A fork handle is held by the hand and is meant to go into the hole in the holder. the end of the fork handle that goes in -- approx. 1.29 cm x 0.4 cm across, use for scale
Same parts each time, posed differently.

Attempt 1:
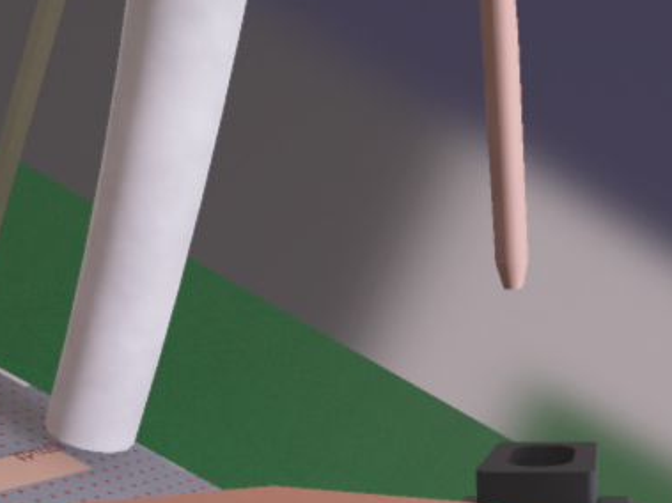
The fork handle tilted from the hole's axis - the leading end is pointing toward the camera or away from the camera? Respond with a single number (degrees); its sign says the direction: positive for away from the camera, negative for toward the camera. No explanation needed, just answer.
6

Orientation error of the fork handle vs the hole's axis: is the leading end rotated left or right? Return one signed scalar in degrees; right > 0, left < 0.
1
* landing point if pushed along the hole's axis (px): (519, 455)

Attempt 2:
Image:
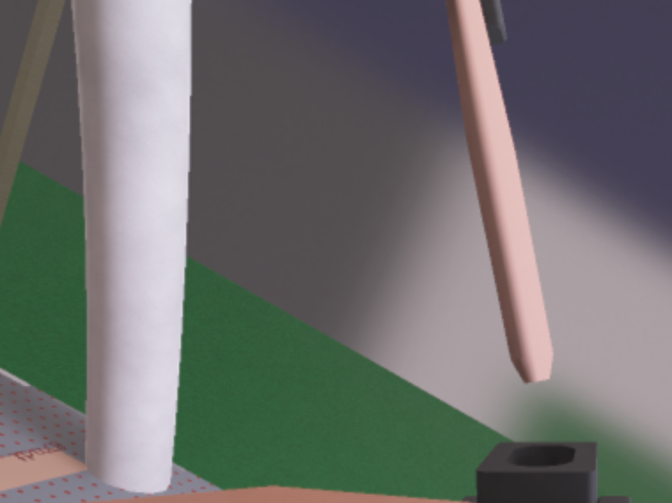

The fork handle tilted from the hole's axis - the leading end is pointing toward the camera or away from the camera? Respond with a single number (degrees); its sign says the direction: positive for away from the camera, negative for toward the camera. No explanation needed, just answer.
-4

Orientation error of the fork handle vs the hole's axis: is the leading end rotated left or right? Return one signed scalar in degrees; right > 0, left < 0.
10

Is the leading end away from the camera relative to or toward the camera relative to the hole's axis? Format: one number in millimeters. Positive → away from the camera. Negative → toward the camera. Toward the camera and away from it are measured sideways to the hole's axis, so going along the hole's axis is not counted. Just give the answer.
-3.4
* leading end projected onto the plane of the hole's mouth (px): (539, 458)

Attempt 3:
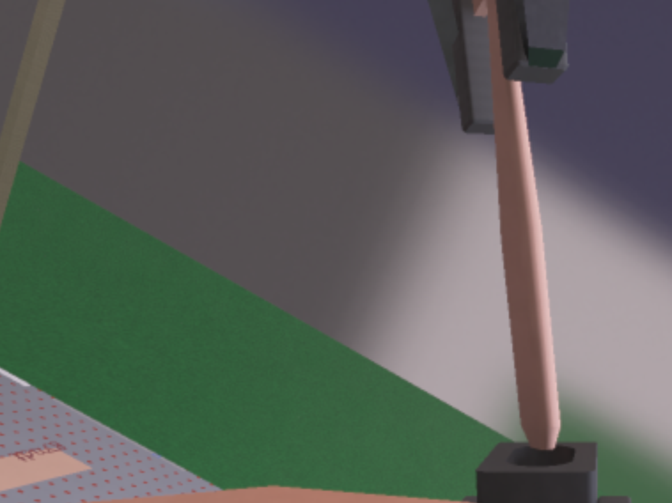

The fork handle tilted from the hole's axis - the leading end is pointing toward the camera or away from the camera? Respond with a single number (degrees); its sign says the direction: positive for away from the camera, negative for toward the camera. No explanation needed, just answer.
-3

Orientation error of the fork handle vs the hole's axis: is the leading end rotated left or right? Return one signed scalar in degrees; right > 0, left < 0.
4

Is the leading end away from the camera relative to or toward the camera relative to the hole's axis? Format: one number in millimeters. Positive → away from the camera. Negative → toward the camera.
2.8
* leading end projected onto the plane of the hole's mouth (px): (542, 452)

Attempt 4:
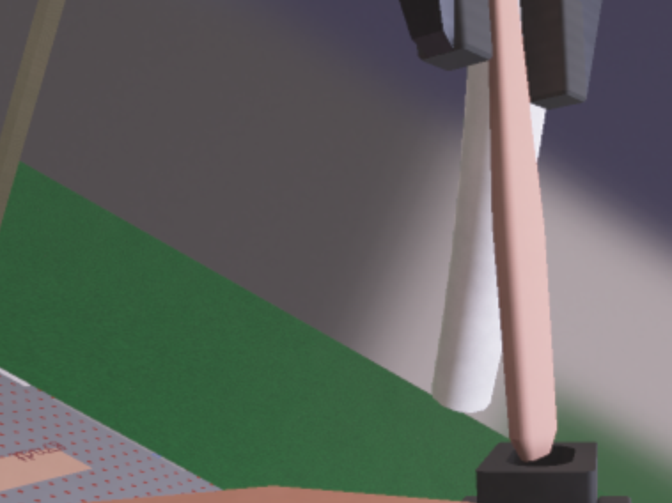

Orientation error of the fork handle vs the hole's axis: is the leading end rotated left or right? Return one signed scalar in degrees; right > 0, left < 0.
3

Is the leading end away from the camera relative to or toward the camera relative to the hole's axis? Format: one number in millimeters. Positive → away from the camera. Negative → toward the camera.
-4.7
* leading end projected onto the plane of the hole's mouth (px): (535, 460)

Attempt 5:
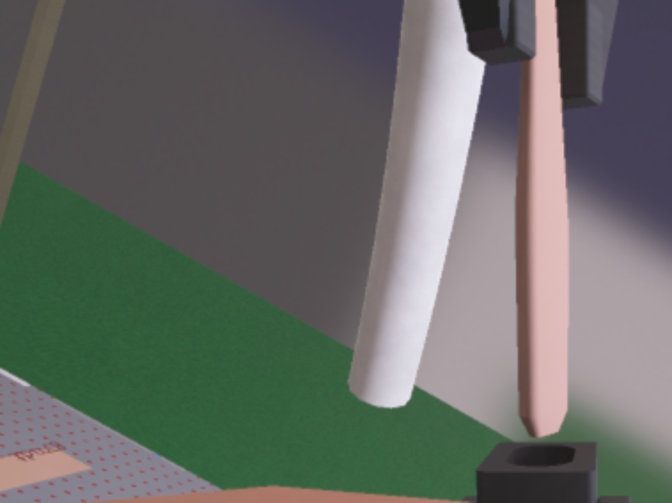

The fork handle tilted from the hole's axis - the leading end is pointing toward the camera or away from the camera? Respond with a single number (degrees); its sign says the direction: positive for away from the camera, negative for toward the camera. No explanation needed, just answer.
2

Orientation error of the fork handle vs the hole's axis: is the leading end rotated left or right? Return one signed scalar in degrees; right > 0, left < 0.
-1

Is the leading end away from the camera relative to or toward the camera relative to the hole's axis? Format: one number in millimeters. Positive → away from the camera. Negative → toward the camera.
5.2
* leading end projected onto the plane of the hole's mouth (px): (544, 449)

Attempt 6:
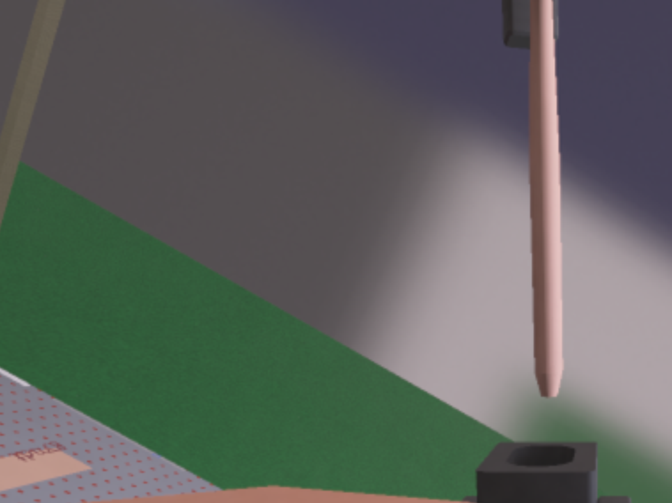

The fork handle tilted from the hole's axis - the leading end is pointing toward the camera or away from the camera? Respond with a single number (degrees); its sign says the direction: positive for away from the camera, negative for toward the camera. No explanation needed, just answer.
0

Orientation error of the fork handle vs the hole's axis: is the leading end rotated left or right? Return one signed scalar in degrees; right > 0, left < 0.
0

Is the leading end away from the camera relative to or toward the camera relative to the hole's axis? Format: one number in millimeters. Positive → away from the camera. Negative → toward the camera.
-2.4
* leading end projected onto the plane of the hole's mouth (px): (550, 457)

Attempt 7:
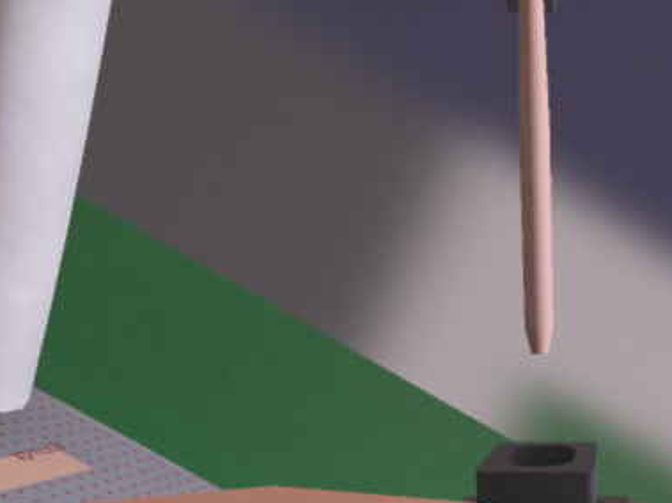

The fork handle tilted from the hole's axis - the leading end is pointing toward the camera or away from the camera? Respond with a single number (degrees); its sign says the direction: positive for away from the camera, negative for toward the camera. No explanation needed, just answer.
0

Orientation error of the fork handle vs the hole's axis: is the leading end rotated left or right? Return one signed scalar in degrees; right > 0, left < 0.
0

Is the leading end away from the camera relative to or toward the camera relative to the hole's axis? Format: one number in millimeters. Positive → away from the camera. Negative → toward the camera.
1.8
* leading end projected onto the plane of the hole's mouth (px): (542, 453)

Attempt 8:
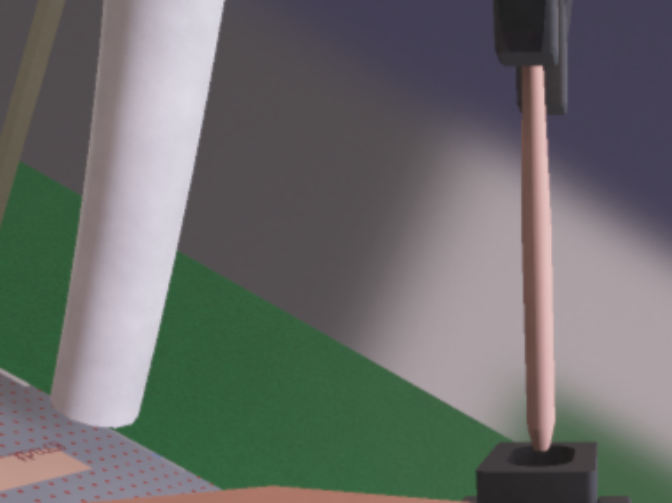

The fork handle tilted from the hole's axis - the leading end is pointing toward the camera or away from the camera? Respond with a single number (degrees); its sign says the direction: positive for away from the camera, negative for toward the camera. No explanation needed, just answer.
0

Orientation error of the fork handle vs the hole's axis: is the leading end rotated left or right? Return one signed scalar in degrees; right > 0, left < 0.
0

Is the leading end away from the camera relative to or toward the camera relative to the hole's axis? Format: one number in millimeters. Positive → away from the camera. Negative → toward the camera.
0.0
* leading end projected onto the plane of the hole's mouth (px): (542, 455)
